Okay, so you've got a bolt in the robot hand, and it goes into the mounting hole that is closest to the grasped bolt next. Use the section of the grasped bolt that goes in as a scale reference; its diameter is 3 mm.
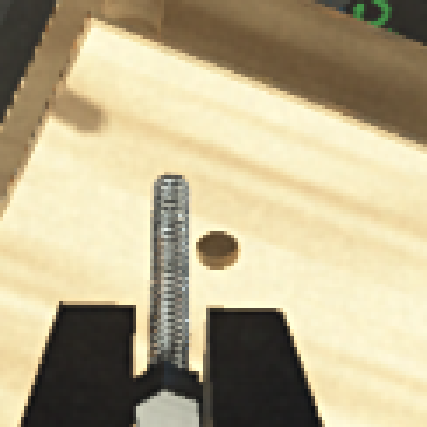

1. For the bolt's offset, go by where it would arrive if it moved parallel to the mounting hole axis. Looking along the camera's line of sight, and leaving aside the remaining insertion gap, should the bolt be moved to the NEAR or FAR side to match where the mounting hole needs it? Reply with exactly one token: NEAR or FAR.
FAR
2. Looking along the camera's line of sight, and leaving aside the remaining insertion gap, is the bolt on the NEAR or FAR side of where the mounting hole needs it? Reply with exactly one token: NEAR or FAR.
NEAR
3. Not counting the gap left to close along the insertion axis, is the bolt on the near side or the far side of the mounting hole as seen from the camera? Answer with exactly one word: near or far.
near
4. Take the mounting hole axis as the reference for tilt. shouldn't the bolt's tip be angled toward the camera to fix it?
no
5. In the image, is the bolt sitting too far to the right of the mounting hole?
No
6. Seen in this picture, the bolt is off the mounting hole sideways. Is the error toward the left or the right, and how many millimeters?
Toward the left, 3.6 mm
